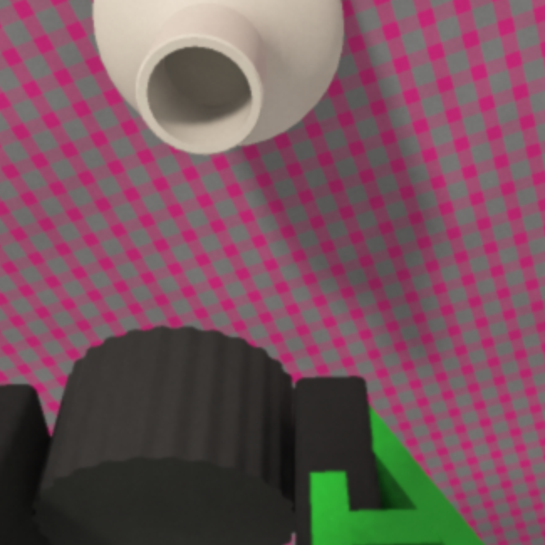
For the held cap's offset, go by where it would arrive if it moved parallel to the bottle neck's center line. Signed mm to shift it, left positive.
5.5 mm
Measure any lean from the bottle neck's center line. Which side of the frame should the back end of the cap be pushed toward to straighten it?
Left
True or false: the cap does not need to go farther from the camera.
True
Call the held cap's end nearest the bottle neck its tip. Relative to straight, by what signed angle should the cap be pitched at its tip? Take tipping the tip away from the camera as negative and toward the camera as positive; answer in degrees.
-10°
